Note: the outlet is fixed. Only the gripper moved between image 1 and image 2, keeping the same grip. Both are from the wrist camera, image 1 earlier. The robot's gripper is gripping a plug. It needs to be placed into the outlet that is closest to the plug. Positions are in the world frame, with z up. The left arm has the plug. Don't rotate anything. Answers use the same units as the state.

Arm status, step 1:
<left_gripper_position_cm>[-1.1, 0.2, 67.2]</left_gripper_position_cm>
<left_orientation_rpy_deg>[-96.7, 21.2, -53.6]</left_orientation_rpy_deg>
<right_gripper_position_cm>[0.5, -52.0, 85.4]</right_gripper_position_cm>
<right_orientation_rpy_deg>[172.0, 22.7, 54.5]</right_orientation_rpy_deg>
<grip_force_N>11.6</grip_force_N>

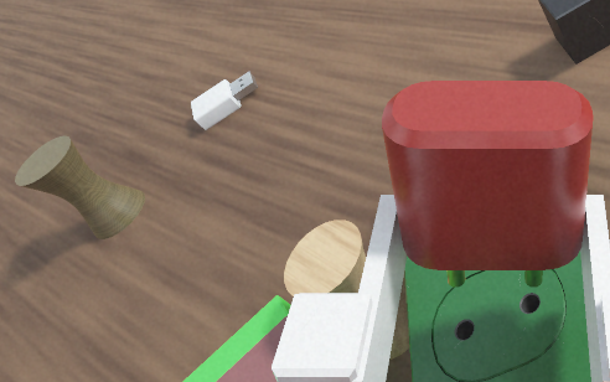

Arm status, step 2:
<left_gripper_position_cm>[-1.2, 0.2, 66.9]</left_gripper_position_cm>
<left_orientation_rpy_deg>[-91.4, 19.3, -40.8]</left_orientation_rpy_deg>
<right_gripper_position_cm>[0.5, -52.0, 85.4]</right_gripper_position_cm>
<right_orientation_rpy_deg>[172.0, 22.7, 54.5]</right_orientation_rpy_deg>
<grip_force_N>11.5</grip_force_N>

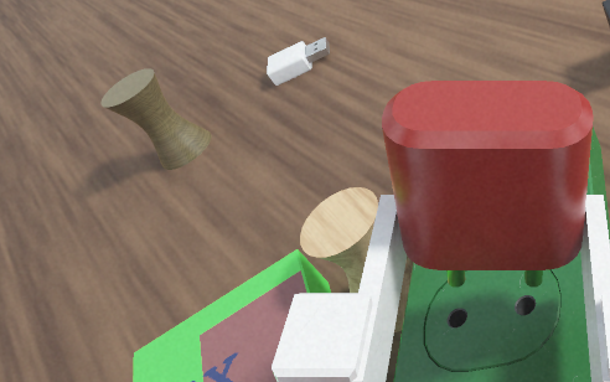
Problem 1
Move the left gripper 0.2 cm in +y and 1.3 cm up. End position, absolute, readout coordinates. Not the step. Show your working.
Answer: Now at [-1.2, 0.2, 66.9]
Move by [0.0, 0.2, 1.3]
x: -1.2 + 0.0 = -1.2
y: 0.2 + 0.2 = 0.4
z: 66.9 + 1.3 = 68.2
Answer: [-1.2, 0.4, 68.2]
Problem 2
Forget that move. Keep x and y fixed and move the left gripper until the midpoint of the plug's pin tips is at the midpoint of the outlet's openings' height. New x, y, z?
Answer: [-1.2, 0.2, 65.6]
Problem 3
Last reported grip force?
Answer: 11.5 N
